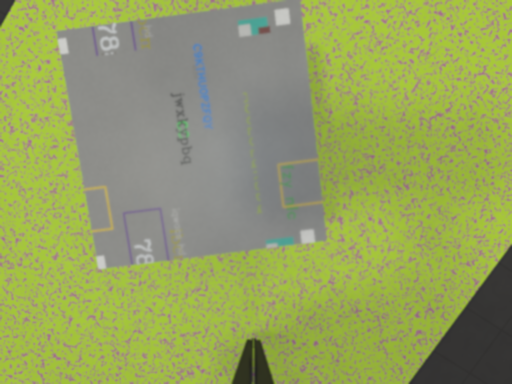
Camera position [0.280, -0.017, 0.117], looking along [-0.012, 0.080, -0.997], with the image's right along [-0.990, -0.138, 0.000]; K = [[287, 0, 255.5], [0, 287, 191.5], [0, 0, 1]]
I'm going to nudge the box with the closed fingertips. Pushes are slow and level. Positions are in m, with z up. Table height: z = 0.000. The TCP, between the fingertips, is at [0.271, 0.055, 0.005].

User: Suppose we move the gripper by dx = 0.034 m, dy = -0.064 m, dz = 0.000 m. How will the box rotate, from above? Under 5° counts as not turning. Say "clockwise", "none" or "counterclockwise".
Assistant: clockwise
